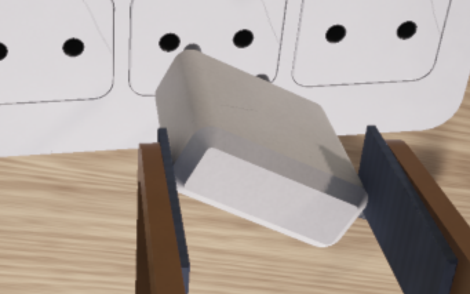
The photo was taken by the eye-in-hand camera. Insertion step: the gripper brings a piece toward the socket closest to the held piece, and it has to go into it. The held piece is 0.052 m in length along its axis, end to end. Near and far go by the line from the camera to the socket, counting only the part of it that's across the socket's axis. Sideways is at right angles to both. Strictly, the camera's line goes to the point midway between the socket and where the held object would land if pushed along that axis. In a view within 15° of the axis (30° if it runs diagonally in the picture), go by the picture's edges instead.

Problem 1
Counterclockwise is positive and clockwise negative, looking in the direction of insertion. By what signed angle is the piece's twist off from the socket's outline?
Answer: -26°
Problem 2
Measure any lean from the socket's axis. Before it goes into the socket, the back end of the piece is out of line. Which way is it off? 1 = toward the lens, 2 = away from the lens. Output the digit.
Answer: 1
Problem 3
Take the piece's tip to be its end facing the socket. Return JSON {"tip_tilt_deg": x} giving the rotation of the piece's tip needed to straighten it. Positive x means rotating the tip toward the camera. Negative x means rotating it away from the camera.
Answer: {"tip_tilt_deg": 5}
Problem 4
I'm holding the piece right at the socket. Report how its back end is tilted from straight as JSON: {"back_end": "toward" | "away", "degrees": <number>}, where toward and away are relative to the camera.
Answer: {"back_end": "toward", "degrees": 5}
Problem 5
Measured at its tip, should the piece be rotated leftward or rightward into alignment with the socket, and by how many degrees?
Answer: Leftward, 3°
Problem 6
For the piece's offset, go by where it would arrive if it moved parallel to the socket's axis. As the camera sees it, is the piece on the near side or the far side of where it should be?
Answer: the far side
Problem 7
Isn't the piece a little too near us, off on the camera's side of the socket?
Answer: No
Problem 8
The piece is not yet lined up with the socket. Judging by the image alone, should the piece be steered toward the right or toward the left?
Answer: Toward the left
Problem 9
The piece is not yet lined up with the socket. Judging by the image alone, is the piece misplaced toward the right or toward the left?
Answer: Toward the right
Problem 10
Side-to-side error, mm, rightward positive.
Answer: 1.8 mm
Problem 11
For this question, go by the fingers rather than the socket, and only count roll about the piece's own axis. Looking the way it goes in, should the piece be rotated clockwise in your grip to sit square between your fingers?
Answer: No
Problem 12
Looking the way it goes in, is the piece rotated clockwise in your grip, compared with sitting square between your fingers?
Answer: Yes
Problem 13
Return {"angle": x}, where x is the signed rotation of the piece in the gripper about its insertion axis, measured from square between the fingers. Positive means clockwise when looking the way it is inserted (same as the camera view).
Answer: {"angle": 26}
